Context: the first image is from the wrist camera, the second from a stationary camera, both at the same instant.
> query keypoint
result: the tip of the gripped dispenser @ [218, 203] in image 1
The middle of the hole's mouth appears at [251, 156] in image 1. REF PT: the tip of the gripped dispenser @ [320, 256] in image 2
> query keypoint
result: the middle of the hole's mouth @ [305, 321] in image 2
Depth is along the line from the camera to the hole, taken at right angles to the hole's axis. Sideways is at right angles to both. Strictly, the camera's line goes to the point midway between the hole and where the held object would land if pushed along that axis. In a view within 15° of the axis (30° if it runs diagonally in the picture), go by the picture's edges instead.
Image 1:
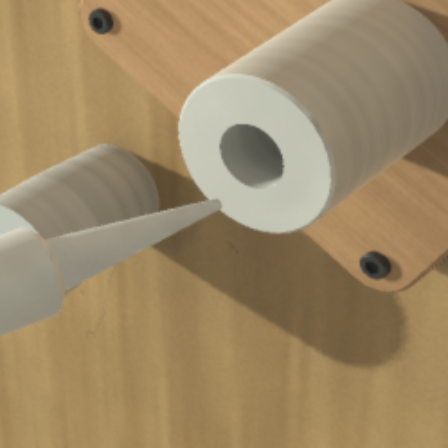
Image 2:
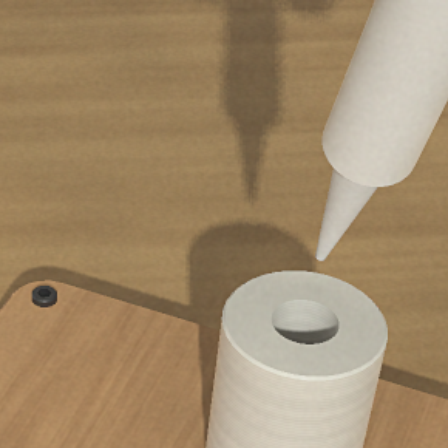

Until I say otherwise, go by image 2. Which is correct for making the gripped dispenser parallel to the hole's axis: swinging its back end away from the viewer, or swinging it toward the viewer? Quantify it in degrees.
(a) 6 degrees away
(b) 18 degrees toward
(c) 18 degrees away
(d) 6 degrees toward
c

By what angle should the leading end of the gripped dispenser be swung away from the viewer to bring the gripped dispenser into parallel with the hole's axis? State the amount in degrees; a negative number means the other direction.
-18

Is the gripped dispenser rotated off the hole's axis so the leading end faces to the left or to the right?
Left

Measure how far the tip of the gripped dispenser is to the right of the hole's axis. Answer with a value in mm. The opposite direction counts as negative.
0.5

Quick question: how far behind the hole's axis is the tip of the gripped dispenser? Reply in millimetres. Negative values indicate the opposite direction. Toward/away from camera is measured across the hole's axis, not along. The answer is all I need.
2.4

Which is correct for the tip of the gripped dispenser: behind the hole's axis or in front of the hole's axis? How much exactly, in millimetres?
Behind, 2.4 mm
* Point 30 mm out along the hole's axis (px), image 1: [90, 268]
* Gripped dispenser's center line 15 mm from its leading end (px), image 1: [108, 245]
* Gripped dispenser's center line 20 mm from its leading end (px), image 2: [360, 167]
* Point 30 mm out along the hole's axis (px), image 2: [338, 132]
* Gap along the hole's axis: 9.4 mm
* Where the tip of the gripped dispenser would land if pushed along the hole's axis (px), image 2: [310, 310]
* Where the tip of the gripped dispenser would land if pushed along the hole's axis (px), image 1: [266, 170]
